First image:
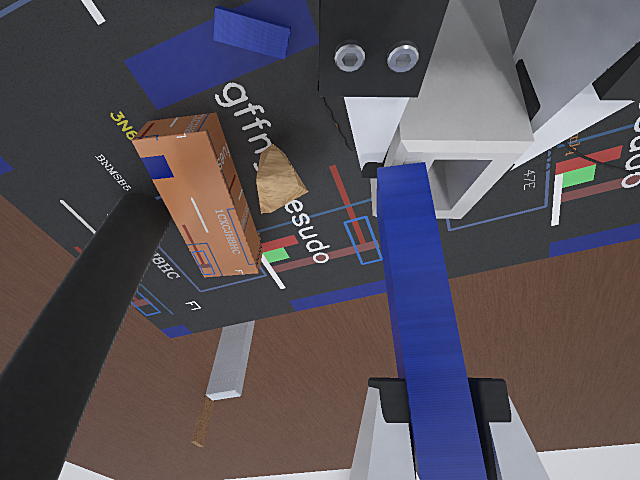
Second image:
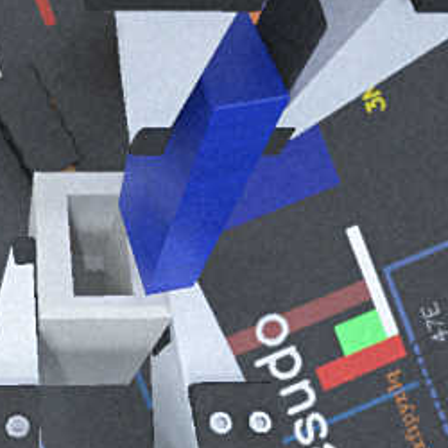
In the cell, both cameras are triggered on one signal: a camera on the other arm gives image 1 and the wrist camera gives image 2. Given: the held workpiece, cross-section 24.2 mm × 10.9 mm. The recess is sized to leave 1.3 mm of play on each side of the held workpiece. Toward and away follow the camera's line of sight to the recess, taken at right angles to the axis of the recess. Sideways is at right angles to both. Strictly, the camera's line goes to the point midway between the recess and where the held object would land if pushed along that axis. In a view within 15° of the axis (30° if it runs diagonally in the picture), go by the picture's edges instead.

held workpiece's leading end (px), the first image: (397, 189)
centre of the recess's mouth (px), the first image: (443, 188)
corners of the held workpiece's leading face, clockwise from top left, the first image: (376, 167), (425, 160), (413, 206), (376, 211)
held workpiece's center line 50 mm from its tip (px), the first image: (430, 399)
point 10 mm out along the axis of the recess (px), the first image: (448, 223)
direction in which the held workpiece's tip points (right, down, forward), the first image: [-0.06, -0.93, 0.35]
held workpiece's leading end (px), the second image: (154, 244)
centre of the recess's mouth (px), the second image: (98, 243)
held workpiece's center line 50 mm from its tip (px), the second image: (204, 95)
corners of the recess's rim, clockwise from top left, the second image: (66, 194), (122, 194), (133, 295), (73, 296)
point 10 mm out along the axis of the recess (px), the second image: (105, 221)
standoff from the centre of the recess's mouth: 1.0 mm
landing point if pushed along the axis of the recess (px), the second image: (153, 247)
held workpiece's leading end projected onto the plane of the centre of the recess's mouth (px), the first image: (397, 185)
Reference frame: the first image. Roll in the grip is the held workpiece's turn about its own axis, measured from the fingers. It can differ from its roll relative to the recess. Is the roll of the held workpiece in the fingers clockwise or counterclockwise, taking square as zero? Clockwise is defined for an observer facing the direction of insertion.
counterclockwise
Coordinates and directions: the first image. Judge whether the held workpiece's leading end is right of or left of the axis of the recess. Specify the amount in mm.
left, 11.5 mm
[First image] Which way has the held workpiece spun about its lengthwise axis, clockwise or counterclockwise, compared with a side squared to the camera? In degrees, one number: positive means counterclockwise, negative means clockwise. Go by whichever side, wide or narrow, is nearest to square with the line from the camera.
-7.5
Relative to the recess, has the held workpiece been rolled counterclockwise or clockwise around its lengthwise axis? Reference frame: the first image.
counterclockwise
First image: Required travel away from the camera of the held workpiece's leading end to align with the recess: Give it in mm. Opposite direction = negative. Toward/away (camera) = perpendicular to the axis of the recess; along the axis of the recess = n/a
5.1
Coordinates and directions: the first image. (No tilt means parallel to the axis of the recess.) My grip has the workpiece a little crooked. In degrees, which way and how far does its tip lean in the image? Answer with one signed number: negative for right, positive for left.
3.4°
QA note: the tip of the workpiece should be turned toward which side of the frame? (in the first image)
Right
